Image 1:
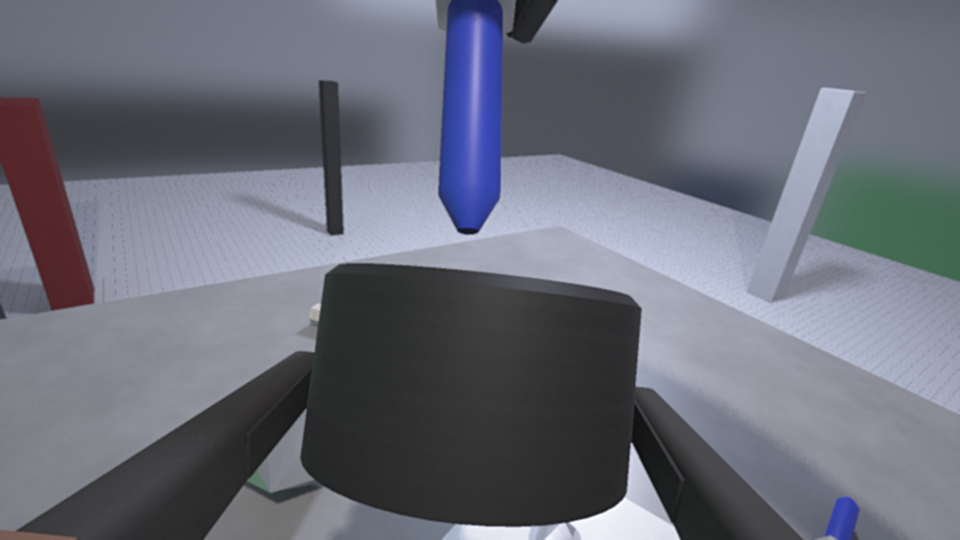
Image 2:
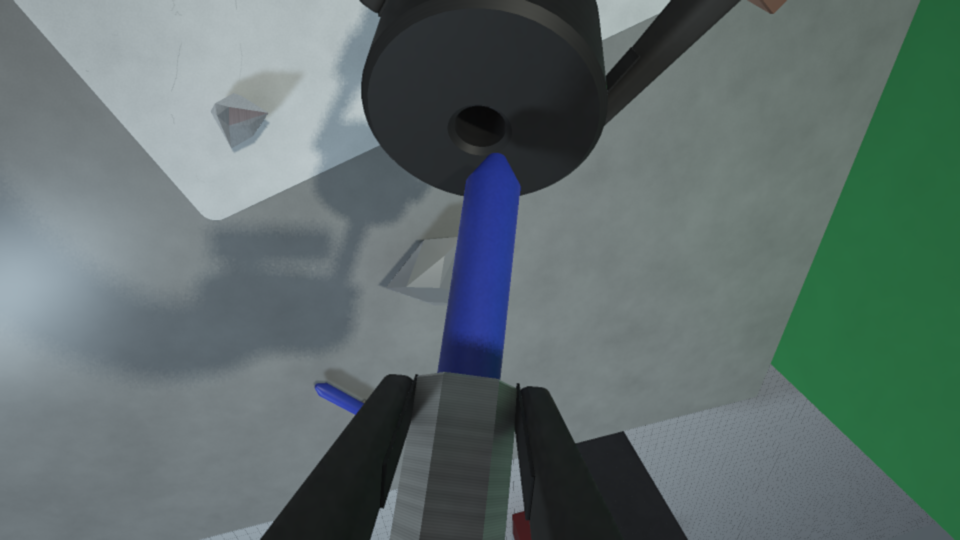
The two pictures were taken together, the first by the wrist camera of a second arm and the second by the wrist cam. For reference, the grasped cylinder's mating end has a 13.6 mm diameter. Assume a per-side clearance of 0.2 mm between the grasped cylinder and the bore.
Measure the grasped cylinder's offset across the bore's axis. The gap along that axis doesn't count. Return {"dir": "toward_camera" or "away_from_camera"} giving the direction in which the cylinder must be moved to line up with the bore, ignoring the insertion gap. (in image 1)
{"dir": "away_from_camera"}
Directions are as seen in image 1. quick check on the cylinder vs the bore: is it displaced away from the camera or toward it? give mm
toward the camera, 3.6 mm
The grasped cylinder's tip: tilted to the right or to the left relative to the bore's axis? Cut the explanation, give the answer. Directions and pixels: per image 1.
Right
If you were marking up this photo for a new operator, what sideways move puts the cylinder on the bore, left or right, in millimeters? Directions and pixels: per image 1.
Right, 3.7 mm
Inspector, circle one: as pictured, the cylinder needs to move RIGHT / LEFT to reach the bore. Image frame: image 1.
Right
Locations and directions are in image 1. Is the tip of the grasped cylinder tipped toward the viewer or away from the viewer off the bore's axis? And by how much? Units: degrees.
Toward, 11 degrees
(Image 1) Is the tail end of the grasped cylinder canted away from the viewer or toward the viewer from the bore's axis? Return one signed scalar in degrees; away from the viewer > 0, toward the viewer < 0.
+11
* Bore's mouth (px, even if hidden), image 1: (479, 284)
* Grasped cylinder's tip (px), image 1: (468, 231)
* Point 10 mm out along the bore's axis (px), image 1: (484, 238)
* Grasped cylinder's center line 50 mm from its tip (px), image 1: (474, 34)
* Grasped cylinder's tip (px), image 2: (496, 158)
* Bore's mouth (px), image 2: (479, 131)
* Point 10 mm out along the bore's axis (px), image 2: (476, 158)
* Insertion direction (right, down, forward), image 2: [0.07, -0.84, 0.53]
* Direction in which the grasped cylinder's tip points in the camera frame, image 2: [0.11, -0.93, 0.35]
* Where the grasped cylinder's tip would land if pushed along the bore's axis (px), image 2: (499, 129)
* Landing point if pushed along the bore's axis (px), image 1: (462, 281)
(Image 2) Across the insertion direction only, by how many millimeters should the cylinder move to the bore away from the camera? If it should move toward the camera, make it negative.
+1.2 mm
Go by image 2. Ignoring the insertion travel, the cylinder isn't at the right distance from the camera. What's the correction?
Move it farther from the camera.
